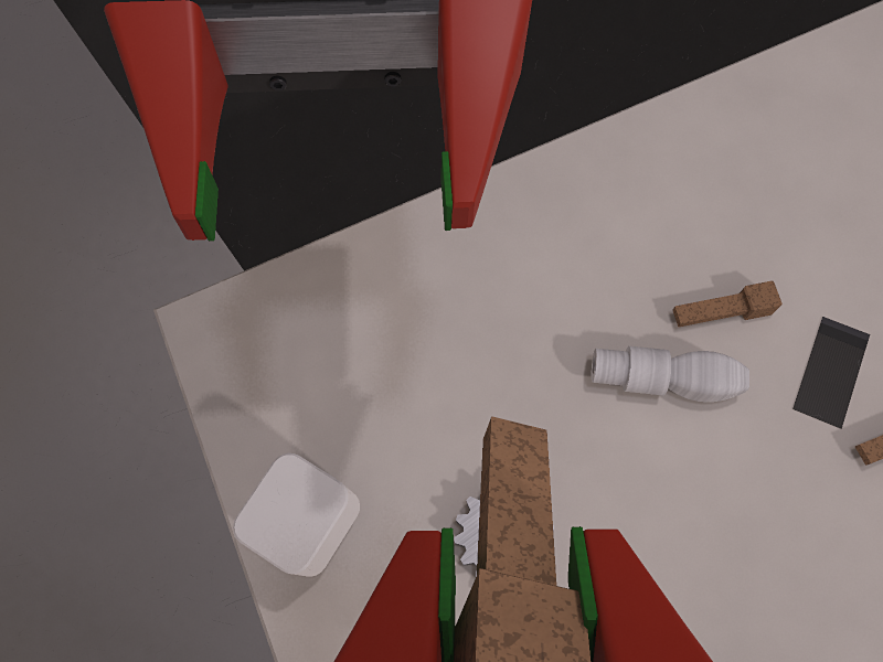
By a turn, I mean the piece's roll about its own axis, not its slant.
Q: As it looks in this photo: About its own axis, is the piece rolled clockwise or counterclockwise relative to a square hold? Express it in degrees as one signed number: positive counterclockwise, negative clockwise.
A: -17
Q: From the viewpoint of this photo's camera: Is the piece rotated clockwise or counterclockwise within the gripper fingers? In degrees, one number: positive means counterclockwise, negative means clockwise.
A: -17
